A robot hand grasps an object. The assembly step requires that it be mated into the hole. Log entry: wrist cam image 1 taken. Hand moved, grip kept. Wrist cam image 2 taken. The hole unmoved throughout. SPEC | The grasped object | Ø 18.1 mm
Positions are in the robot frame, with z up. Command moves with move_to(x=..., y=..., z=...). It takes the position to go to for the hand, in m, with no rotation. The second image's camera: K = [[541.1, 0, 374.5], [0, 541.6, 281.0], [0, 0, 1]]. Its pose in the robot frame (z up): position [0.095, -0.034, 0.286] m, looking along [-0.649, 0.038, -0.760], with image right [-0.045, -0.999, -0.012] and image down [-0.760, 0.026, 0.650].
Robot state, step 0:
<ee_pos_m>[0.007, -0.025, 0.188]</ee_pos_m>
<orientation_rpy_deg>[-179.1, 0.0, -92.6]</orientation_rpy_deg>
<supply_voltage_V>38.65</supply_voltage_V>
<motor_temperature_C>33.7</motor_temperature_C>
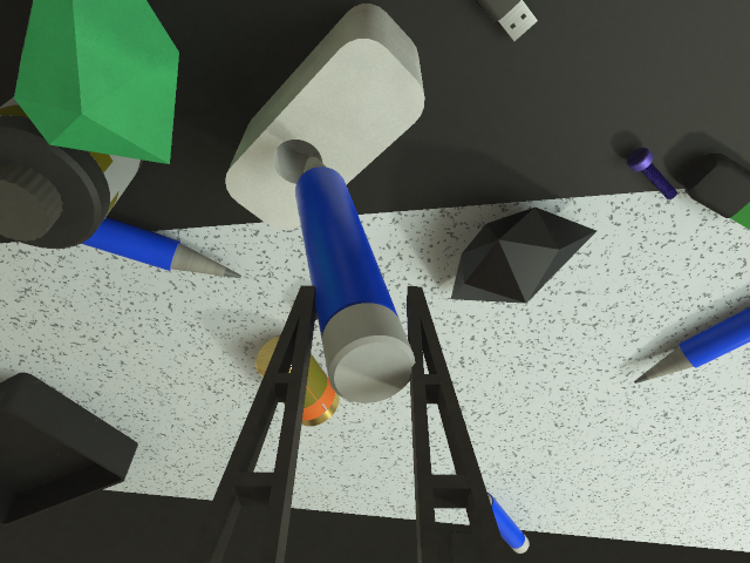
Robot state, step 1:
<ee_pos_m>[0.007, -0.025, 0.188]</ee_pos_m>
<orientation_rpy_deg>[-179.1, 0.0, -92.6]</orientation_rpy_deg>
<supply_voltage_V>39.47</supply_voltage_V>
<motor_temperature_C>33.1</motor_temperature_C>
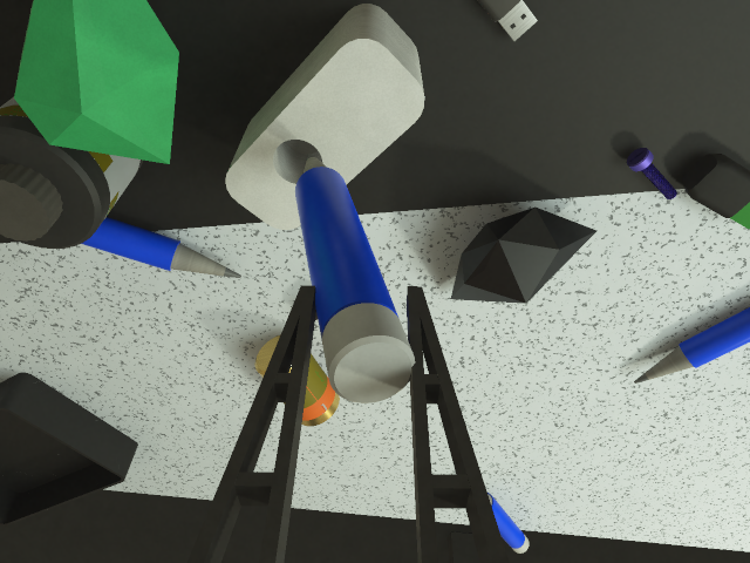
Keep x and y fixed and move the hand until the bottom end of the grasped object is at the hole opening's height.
move_to(x=0.007, y=-0.025, z=0.188)
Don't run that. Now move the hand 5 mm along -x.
move_to(x=0.002, y=-0.025, z=0.188)
